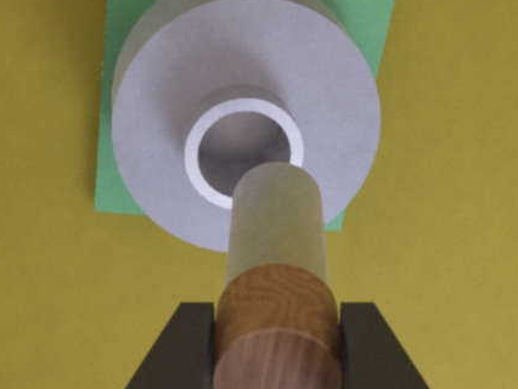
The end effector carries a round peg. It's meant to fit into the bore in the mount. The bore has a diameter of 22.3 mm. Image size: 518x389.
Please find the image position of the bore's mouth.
(244, 156)
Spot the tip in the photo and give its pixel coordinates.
(277, 203)
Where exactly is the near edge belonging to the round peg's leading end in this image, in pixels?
(265, 163)
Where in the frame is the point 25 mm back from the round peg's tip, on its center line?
(277, 263)
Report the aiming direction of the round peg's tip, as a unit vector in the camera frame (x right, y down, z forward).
[0.00, -0.59, 0.81]
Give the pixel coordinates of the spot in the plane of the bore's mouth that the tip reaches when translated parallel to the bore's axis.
(262, 156)
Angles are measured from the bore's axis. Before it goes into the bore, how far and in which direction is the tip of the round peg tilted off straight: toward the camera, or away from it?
2° away from the camera
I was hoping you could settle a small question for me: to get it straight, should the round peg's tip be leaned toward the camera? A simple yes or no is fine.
Yes
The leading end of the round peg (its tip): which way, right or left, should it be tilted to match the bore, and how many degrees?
Left, 8°
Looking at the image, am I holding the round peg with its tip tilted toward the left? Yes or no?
No
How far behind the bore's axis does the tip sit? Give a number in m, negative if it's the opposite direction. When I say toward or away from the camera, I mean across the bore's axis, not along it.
0.001
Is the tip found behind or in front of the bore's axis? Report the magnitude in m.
Behind, 0.001 m
